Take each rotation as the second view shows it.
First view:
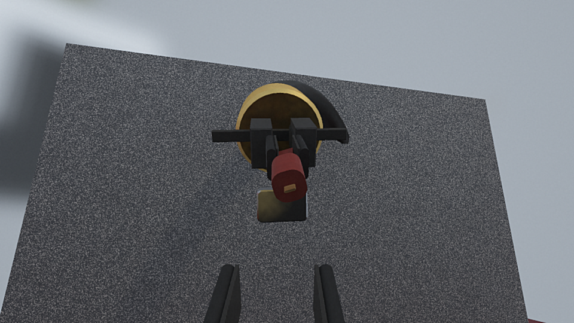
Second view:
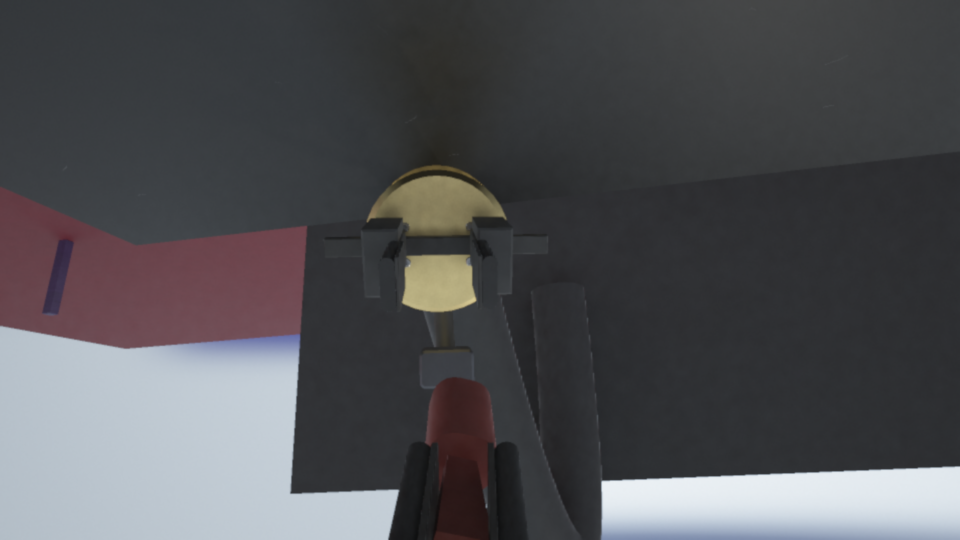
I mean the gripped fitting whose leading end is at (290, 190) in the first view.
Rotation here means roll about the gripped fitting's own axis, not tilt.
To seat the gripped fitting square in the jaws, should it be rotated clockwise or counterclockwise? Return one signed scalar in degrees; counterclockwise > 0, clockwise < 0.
16

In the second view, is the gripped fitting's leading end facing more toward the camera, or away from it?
away
